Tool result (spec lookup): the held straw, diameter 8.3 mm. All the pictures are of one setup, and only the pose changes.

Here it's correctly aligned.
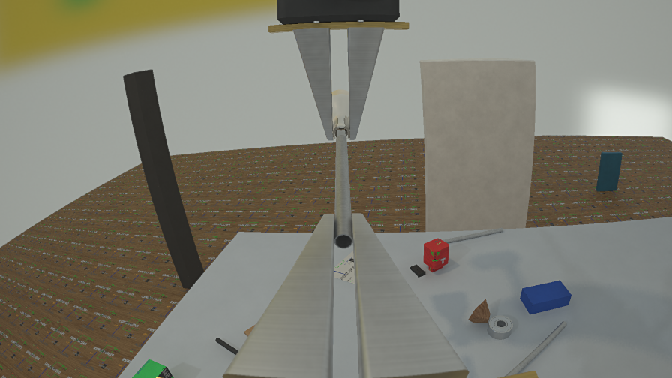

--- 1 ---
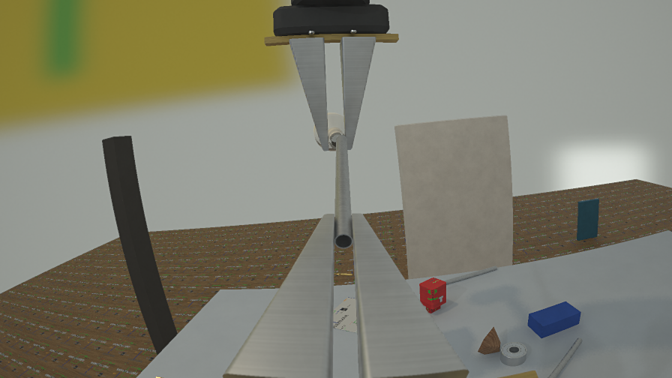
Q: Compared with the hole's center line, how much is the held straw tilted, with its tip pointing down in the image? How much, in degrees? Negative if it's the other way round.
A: -13
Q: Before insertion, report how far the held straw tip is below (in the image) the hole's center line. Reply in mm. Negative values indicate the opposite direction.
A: -1.7
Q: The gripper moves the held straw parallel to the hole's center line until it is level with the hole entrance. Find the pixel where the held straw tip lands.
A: [340, 138]

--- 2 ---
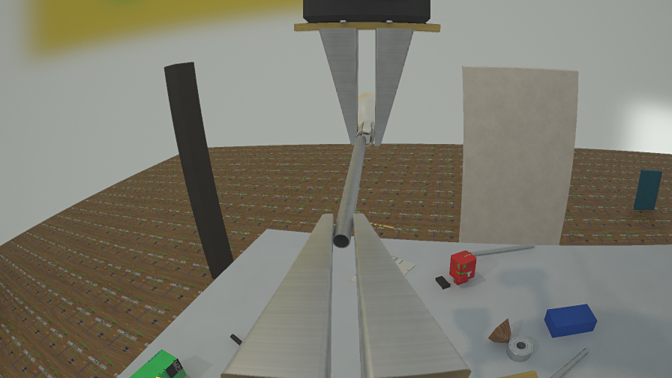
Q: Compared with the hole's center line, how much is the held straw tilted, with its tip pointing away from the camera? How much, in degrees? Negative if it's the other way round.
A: 0
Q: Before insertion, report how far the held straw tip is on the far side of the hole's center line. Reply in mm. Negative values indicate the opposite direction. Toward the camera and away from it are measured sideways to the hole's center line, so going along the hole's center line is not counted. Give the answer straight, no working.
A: +0.8
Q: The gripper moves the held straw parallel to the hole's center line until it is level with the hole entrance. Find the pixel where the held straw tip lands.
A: [361, 139]

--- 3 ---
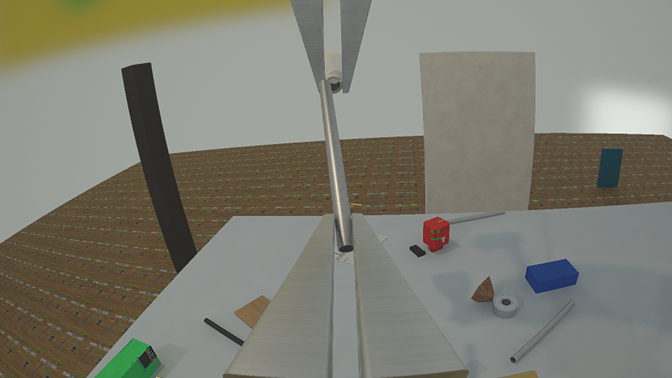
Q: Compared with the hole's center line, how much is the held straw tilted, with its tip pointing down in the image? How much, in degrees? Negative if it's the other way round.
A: -24
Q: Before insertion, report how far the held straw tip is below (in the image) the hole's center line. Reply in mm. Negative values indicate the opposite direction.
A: -5.7
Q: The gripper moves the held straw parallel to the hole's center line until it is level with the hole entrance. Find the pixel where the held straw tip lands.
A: [326, 77]

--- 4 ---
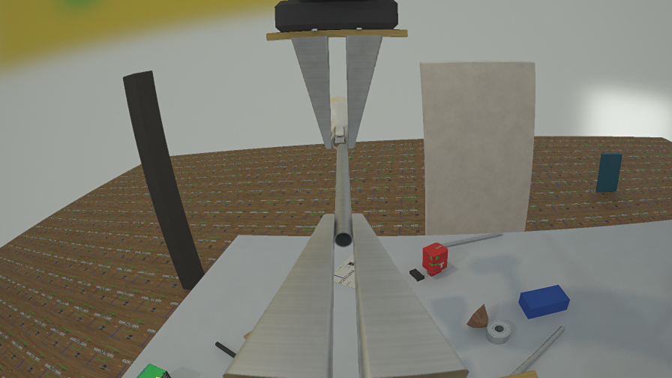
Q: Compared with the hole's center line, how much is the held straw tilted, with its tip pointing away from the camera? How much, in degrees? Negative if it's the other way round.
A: +4
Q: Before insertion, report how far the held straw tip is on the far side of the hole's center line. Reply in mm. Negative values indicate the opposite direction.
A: +0.9
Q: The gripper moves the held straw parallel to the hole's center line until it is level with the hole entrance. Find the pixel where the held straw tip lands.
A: [342, 143]

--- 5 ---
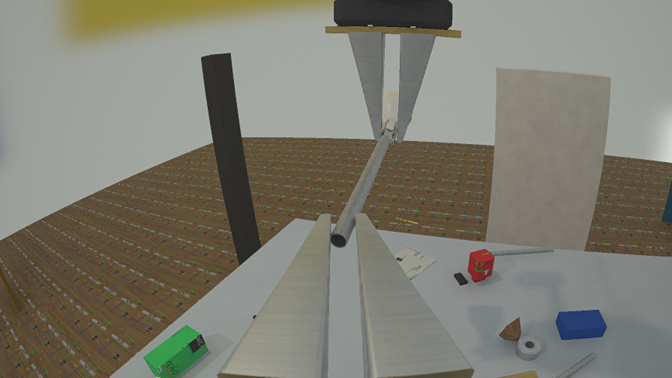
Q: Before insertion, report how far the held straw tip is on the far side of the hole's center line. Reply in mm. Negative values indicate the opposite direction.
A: -5.2
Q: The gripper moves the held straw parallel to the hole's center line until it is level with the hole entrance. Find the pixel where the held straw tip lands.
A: [388, 129]

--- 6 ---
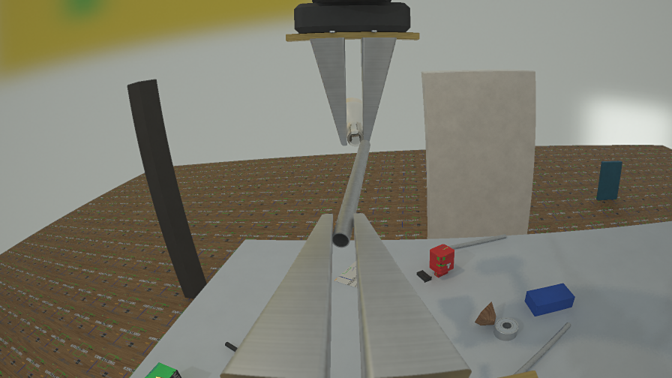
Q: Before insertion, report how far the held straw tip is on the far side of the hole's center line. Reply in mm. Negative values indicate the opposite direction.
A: -2.5
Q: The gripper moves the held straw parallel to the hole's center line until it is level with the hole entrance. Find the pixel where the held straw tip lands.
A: [362, 134]

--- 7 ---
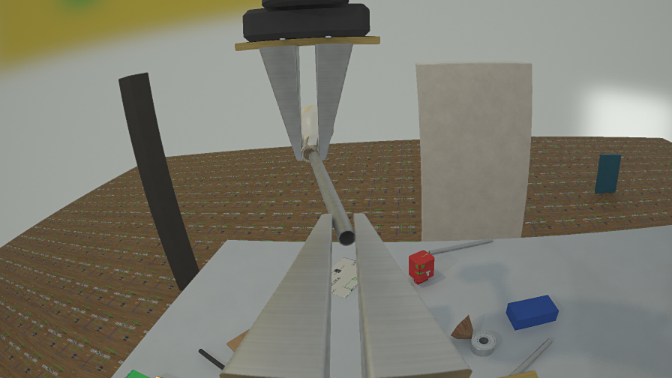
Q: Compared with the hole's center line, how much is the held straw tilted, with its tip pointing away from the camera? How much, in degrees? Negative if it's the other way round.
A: +9
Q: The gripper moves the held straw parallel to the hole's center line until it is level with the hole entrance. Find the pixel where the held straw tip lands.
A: [314, 155]
